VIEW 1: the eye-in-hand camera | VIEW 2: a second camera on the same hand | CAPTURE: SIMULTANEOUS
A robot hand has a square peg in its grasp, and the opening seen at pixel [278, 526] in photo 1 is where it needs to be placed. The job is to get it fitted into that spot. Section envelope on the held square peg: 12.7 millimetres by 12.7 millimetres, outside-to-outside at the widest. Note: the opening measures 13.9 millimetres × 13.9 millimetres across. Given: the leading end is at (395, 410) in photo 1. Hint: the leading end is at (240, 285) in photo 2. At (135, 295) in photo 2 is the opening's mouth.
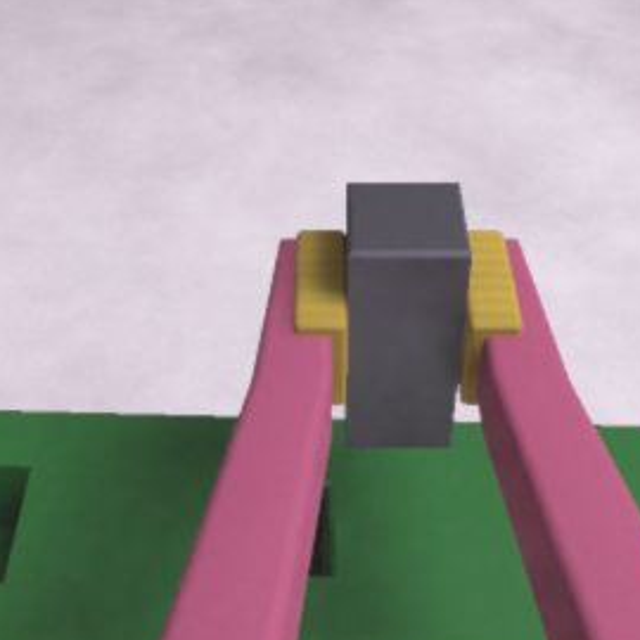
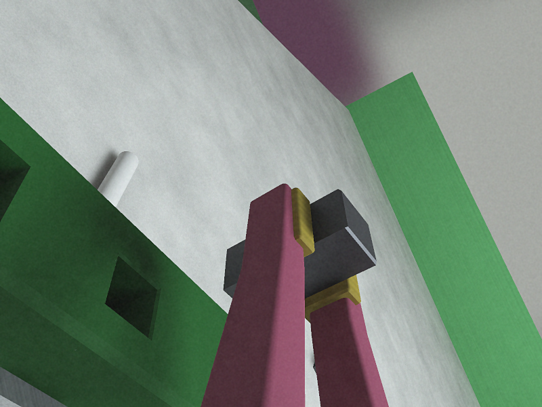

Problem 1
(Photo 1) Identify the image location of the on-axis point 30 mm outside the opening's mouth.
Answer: (290, 371)
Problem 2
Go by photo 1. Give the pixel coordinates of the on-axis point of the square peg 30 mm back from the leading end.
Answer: (405, 225)
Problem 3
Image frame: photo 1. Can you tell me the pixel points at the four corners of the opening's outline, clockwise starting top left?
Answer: (228, 482), (328, 484), (332, 573), (223, 572)
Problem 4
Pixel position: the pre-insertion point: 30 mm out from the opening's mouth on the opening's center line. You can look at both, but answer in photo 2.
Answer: (248, 243)
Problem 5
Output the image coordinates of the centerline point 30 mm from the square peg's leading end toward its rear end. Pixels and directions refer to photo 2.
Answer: (353, 228)
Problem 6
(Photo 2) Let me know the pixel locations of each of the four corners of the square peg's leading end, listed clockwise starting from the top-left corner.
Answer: (226, 252), (256, 281), (255, 318), (223, 290)
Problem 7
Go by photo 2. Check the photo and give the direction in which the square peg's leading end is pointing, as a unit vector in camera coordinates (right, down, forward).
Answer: [-0.81, 0.46, 0.36]
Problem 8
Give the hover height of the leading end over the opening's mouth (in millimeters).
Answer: 19.0 mm
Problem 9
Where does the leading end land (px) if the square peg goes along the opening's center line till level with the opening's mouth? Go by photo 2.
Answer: (175, 313)
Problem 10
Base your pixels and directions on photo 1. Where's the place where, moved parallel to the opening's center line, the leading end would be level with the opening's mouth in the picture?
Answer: (379, 501)
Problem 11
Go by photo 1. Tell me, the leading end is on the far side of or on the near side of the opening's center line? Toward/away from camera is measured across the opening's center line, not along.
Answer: far side
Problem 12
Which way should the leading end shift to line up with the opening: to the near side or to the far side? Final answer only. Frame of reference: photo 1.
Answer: near side
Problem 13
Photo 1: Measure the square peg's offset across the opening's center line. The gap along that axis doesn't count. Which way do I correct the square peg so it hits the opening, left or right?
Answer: left
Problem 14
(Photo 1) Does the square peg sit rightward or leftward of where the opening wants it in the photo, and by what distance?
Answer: Rightward, 13.1 mm
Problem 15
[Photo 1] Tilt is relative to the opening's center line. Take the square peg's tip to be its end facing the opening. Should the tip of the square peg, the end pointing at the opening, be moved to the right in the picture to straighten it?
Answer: No
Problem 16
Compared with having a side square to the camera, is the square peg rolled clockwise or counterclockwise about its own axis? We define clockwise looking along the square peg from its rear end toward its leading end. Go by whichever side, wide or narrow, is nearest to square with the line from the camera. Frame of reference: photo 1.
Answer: counterclockwise
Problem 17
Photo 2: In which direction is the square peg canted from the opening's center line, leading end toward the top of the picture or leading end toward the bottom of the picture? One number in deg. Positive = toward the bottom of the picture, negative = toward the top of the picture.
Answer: +3.3
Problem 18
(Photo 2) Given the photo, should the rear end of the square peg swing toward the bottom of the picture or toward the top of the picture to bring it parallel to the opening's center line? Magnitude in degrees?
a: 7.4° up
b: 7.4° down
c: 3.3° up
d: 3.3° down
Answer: d
